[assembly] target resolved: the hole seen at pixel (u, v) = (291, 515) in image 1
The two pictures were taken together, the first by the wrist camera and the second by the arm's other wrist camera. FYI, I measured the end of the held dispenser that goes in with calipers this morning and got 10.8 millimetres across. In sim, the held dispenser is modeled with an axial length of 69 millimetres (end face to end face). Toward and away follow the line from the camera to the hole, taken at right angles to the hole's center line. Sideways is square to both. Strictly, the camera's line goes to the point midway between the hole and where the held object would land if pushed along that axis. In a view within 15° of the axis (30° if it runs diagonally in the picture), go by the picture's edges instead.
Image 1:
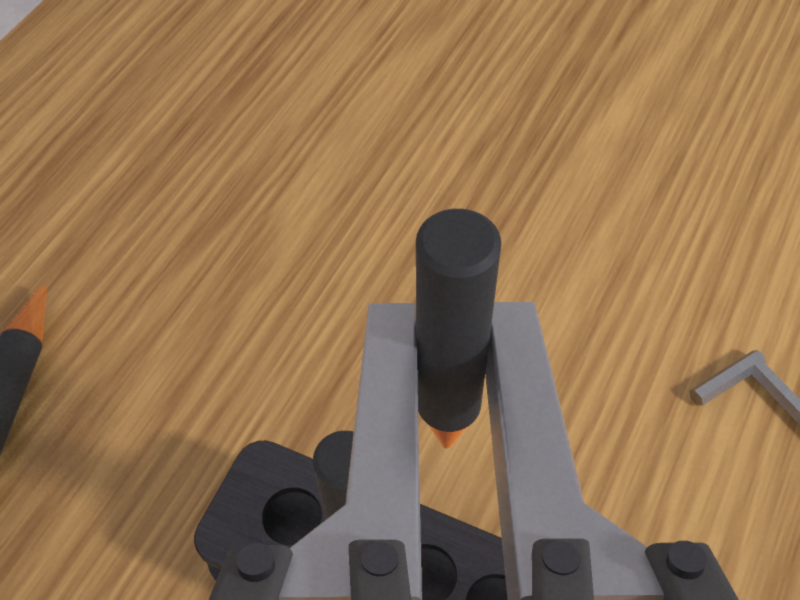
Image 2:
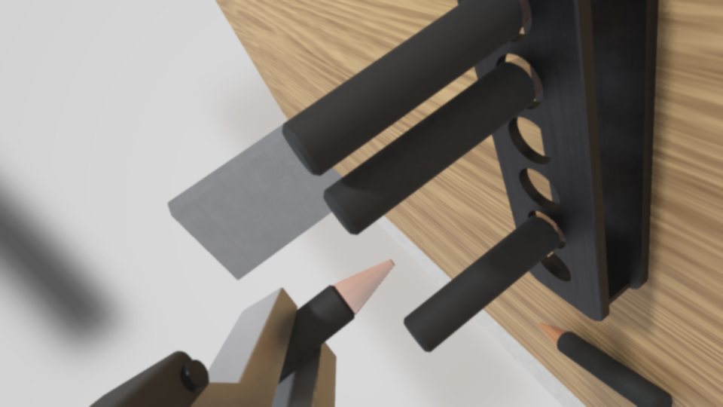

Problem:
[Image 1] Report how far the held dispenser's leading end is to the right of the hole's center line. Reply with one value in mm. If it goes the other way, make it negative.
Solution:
+35

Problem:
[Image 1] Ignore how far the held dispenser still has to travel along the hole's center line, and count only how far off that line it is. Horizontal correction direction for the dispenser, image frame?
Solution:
left
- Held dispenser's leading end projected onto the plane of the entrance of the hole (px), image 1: (441, 518)
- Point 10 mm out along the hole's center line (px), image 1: (287, 500)
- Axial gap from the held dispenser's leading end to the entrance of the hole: 44 mm
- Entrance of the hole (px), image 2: (552, 263)
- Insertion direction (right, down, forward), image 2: [0.80, -0.59, 0.15]
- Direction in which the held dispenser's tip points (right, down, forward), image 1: [0.02, 0.54, 0.84]
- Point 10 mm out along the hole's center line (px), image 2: (530, 282)
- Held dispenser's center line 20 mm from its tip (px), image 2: (337, 305)

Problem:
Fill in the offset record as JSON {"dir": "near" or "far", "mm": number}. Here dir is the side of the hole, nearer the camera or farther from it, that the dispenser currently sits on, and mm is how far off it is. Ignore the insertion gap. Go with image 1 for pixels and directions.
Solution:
{"dir": "near", "mm": 6}

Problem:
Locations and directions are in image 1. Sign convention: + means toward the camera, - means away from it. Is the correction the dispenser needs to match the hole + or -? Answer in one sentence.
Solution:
The correction is -.
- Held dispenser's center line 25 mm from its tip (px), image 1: (449, 385)
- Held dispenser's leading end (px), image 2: (392, 262)
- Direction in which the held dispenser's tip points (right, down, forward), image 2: [0.79, -0.59, 0.15]
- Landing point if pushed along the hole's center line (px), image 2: (504, 175)

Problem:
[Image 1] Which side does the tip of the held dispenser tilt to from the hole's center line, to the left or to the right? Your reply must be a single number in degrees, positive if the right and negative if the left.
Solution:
+0.2
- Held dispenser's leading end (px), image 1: (446, 443)

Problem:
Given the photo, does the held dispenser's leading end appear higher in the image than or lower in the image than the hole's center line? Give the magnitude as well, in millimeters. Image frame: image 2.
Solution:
30 mm higher

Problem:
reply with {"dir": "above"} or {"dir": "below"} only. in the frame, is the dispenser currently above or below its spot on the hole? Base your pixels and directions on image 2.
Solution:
{"dir": "above"}
